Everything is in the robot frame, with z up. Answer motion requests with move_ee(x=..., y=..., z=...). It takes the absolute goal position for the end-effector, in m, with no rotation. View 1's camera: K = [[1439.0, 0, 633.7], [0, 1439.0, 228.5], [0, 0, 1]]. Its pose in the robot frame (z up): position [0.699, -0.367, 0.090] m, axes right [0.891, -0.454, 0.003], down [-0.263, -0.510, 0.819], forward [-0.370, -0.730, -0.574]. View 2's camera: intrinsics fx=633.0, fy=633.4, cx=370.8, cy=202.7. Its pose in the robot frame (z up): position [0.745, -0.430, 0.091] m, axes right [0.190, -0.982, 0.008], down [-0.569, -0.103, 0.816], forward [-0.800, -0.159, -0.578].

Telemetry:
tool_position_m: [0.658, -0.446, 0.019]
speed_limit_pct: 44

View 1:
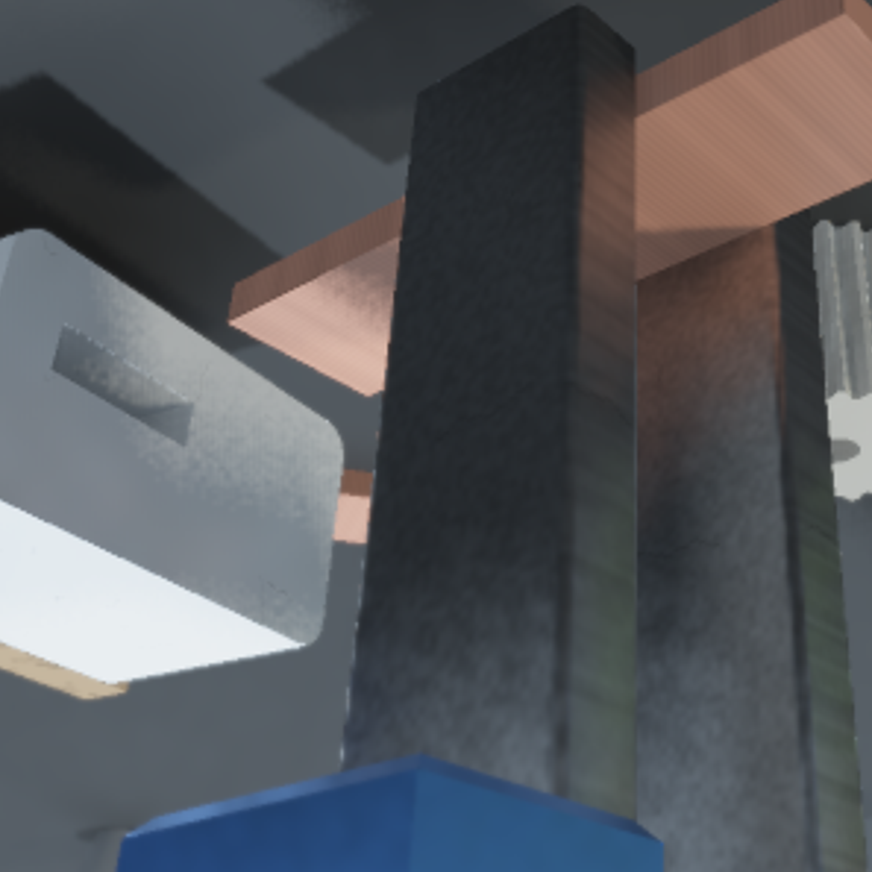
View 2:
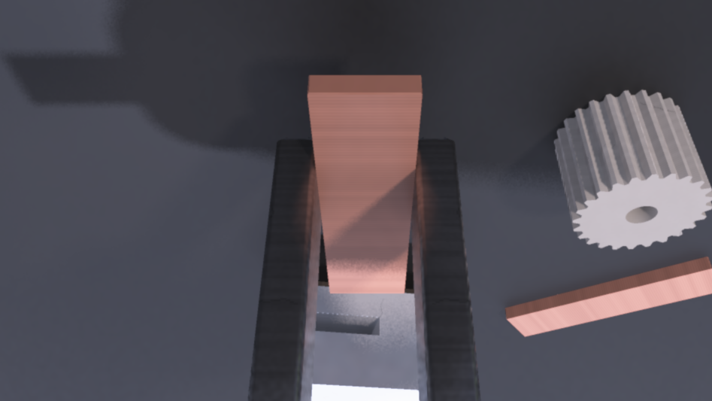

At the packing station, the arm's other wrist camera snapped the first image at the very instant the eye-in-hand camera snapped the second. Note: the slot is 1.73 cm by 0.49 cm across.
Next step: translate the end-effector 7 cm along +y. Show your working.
Now at [0.658, -0.446, 0.019]
Move by [0.000, 0.070, 0.000]
x: 0.658 + 0.000 = 0.658
y: -0.446 + 0.070 = -0.376
z: 0.019 + 0.000 = 0.019
Final answer: move_ee(x=0.658, y=-0.376, z=0.019)
